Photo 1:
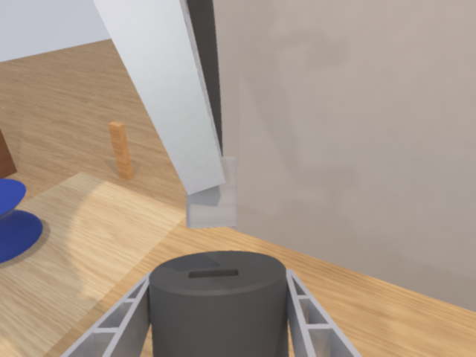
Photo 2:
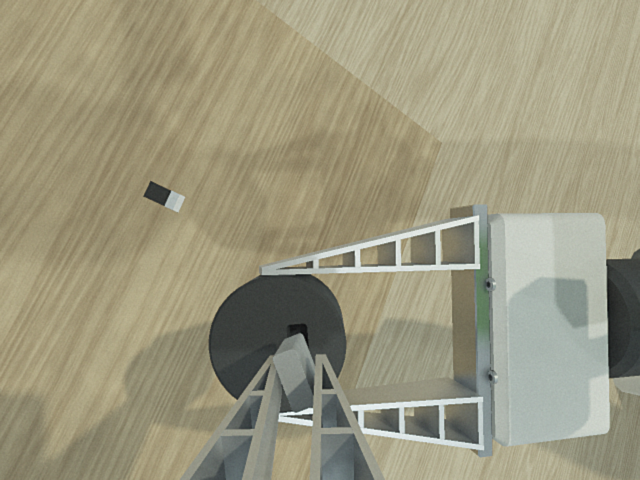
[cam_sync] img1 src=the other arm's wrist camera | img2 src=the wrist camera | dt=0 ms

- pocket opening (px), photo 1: (213,273)
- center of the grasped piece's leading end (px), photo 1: (211,226)
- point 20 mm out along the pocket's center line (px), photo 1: (210,211)
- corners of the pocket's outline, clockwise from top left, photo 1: (189,271), (237,268), (238,275), (187,278)
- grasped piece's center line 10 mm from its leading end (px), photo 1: (211,194)
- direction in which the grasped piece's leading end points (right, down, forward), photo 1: [0.00, 1.00, 0.02]
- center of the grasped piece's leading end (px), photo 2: (301,360)
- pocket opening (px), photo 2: (298,347)
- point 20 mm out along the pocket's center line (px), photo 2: (293,365)
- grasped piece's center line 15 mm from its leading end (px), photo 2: (296,373)
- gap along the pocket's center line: 0.0157 m
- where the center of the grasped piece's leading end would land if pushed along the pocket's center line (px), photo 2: (304,347)
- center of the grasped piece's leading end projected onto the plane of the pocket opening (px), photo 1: (213,275)

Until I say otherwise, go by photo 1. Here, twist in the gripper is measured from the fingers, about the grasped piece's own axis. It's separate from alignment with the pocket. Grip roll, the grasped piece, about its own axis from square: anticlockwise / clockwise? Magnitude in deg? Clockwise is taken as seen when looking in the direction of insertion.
20° anticlockwise

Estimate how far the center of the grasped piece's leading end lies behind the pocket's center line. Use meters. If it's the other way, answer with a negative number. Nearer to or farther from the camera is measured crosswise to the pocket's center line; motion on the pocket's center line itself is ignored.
-0.0019

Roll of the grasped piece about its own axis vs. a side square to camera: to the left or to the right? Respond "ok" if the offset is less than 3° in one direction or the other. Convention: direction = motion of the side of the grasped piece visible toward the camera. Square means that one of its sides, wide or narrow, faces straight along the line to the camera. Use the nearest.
right

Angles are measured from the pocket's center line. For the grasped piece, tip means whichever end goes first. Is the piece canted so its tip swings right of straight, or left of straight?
Left

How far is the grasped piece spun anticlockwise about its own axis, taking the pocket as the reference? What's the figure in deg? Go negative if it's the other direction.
17

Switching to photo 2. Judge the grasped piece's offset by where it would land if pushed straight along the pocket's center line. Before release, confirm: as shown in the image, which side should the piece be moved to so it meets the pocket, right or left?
Left
